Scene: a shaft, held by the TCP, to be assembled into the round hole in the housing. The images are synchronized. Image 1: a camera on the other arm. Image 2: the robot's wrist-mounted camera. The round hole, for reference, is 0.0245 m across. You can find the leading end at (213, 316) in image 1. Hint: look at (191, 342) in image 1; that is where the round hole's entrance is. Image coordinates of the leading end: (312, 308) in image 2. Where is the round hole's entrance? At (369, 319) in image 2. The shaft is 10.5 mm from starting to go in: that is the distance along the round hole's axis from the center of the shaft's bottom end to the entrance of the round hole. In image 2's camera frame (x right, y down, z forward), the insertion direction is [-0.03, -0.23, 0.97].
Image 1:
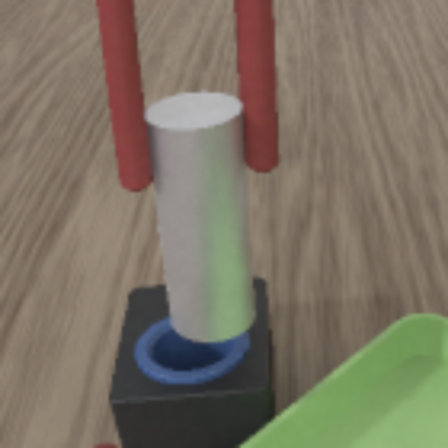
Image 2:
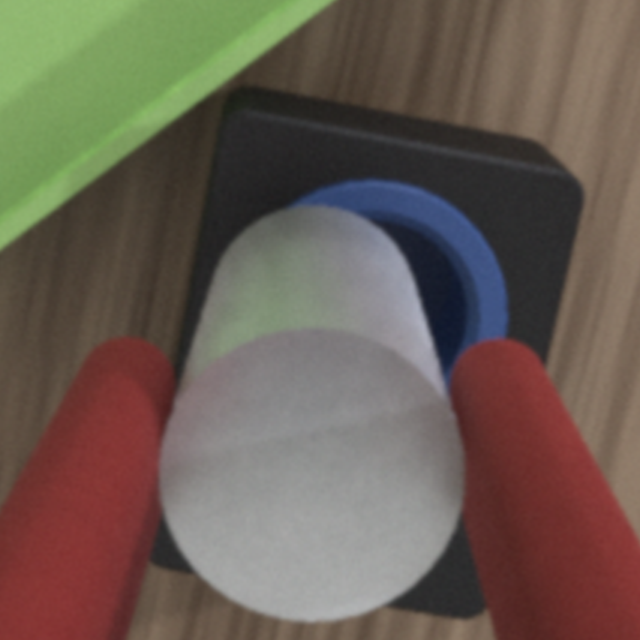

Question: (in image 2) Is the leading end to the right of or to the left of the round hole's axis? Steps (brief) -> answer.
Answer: Leading end at (312, 308), round hole at (369, 319)
Gap along the axis ≈ 10.5 mm
Pushed straight in, it lands at (310, 287)
Its miss has a component of 58.9 px to the left
Scale that way ≈ 8.12 px/mm
Offset = 58.9 / 8.12 = 7.3 mm
So: left
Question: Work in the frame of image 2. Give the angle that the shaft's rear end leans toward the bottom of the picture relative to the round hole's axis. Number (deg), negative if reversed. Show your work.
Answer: Leading end at (312, 308)
50 mm back along its center line: (312, 427)
If it were straight, that would be at (326, 448)
The difference has a component of 20.4 px toward the top of the picture
At about 10.9 px/mm, that's 20.4 / 10.9 = 1.9 mm
Its rear end leans asin(1.9 / 50) = 2° that way, so its leading end points toward the bottom of the picture
So: -2
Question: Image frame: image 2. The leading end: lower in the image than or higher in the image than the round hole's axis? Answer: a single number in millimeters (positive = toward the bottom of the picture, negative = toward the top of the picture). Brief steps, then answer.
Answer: Leading end at (312, 308), round hole at (369, 319)
Gap along the axis ≈ 10.5 mm
Pushed straight in, it lands at (310, 287)
Its miss has a component of 32.2 px toward the top of the picture
Scale that way ≈ 7.88 px/mm
Offset = 32.2 / 7.88 = 4.1 mm
So: -4.1
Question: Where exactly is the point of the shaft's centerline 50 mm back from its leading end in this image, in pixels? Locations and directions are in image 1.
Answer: (197, 159)
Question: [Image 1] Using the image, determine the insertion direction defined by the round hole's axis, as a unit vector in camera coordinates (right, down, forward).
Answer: [0.03, 0.76, 0.65]
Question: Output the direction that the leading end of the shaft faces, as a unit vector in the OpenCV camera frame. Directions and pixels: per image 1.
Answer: [-0.01, 0.74, 0.67]
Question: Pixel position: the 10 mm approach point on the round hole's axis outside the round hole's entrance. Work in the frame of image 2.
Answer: (374, 340)
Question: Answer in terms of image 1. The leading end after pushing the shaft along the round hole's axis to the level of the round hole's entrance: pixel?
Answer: (217, 345)
